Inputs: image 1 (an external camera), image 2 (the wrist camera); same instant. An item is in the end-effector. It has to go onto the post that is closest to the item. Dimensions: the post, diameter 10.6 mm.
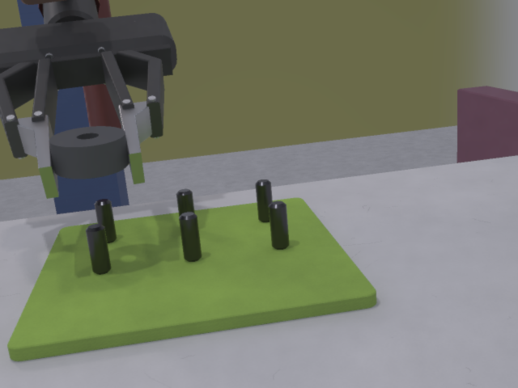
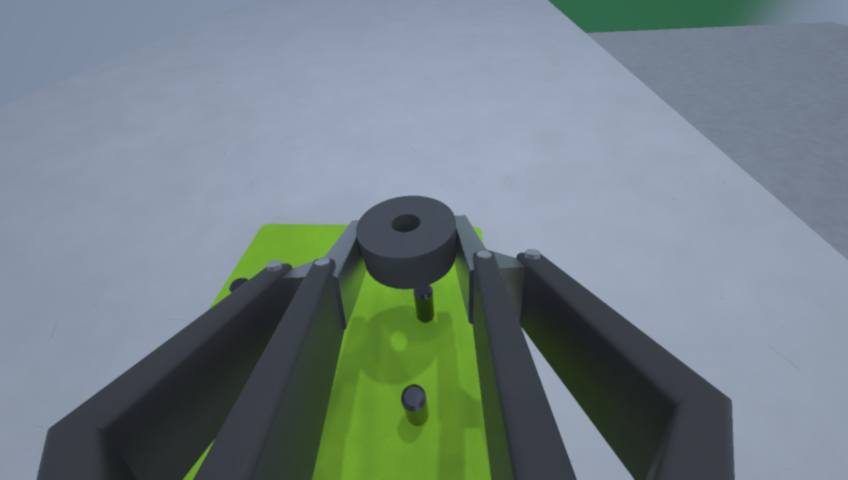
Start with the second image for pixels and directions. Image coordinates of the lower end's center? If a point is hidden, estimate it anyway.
(410, 254)

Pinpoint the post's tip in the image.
(422, 289)

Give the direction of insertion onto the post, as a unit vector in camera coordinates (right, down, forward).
[0.05, 0.68, 0.73]

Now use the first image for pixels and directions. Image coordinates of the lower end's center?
(92, 166)

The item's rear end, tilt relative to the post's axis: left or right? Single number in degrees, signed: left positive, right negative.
-1

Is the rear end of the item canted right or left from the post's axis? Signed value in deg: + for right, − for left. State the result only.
1

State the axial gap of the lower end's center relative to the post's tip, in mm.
33.2

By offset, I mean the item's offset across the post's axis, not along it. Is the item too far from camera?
Yes

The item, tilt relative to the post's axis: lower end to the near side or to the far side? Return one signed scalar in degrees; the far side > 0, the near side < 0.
6

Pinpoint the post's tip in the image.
(94, 226)

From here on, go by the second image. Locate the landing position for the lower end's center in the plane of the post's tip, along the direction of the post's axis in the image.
(415, 295)

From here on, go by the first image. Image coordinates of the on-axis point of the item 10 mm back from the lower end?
(89, 149)

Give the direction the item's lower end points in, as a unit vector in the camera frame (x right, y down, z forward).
[0.04, 0.93, 0.37]

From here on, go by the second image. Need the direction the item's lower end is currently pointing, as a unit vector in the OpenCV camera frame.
[0.08, 0.75, 0.66]

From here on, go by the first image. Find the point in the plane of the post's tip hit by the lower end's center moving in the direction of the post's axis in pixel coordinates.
(101, 223)

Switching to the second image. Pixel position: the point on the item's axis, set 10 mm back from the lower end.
(407, 237)

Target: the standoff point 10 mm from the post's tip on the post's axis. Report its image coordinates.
(421, 278)
